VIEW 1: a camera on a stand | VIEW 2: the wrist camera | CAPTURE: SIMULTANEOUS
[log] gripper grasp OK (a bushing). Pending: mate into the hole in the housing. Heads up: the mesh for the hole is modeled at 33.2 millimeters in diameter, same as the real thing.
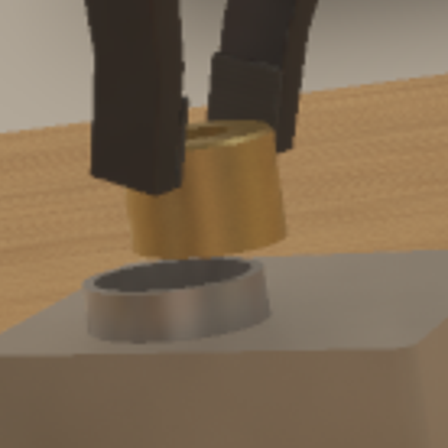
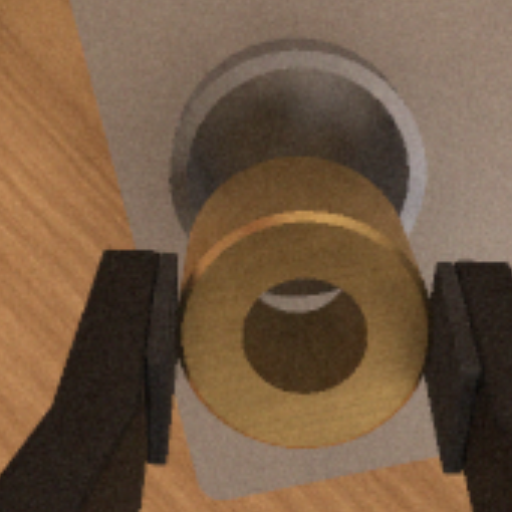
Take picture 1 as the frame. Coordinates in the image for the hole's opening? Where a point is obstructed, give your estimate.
(172, 274)
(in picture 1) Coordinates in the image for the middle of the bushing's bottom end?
(209, 241)
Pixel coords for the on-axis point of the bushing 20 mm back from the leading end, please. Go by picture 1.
(196, 147)
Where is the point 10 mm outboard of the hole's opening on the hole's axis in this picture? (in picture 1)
(165, 228)
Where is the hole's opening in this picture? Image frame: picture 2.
(297, 176)
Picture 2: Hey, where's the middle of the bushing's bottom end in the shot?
(297, 262)
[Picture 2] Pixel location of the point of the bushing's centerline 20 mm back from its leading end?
(303, 325)
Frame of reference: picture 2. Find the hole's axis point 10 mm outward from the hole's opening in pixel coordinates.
(302, 198)
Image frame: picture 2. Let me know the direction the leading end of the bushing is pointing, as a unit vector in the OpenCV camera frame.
[0.01, -0.24, 0.97]
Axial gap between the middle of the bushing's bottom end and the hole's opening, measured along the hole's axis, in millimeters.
7.2 mm
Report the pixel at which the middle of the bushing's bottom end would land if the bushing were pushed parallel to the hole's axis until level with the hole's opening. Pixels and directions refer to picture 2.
(294, 244)
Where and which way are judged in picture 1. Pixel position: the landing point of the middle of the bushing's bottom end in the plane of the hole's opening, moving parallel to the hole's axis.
(214, 275)
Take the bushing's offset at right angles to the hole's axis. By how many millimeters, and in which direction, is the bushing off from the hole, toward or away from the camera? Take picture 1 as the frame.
6.3 mm toward the camera
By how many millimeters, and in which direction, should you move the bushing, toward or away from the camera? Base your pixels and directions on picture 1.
6.3 mm away from the camera
